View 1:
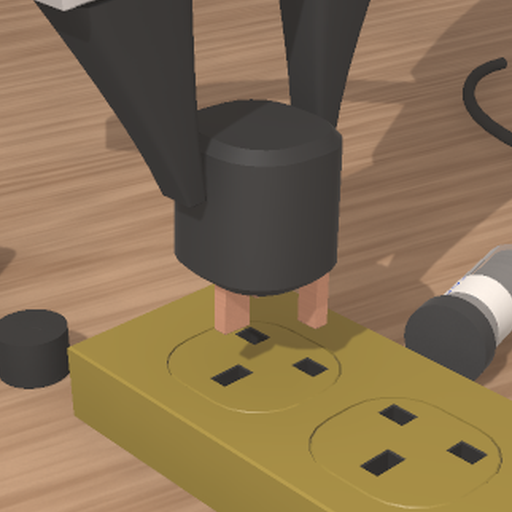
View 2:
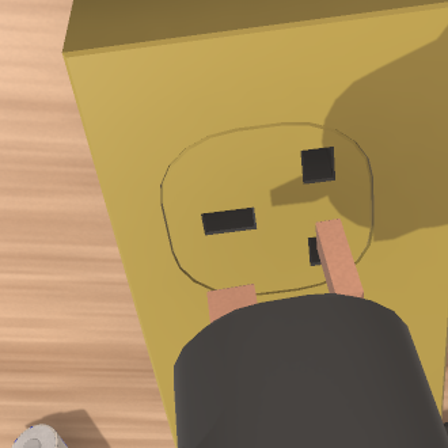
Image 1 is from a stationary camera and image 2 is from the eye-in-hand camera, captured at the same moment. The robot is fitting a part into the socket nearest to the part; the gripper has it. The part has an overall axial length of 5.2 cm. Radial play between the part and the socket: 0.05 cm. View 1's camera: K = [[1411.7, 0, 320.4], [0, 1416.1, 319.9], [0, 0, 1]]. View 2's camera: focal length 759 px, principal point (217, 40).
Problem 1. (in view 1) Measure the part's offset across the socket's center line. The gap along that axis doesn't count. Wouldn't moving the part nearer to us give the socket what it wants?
No
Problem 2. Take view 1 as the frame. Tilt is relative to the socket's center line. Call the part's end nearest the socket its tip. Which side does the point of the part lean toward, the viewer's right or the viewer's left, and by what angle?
The viewer's left, 2°
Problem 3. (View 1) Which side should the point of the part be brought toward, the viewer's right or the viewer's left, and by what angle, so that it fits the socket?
The viewer's right, 2°
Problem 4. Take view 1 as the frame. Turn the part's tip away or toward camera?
away
